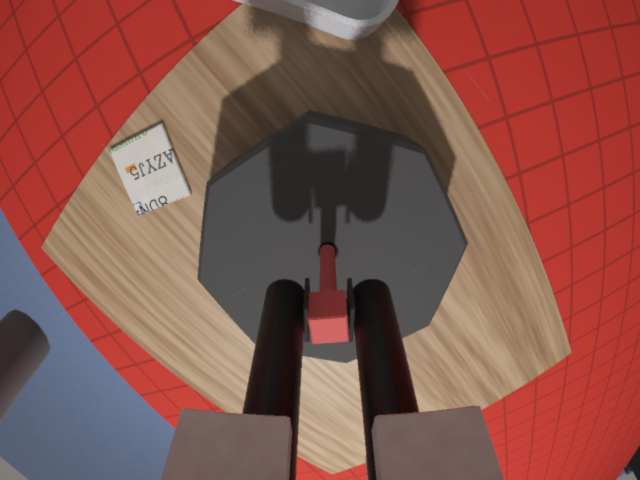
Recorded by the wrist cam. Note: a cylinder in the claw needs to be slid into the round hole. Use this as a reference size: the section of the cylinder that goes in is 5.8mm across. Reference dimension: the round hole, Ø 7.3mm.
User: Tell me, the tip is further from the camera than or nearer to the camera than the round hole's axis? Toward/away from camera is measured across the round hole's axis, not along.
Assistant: nearer
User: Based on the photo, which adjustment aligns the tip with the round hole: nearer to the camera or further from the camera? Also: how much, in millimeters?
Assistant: further, 0.8 mm
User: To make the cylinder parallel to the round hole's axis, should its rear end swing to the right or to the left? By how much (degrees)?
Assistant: 0°
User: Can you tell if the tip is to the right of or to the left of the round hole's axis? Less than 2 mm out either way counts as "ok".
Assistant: ok
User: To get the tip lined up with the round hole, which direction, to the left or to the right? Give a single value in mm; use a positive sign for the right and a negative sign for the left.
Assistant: 0.3
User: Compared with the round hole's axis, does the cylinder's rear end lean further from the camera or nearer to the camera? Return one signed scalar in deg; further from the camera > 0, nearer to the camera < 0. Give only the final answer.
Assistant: 6
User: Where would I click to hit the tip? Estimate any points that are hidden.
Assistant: [327, 249]
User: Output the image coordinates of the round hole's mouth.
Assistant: [328, 251]
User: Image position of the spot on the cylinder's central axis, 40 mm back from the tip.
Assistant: [328, 322]
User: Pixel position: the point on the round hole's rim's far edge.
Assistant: [328, 259]
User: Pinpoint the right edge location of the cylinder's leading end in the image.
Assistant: [332, 249]
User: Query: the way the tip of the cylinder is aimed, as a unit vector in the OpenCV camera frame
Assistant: [0.01, -0.52, 0.85]
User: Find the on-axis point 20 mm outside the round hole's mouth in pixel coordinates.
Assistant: [329, 277]
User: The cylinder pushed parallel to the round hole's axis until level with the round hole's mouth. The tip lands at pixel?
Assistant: [327, 249]
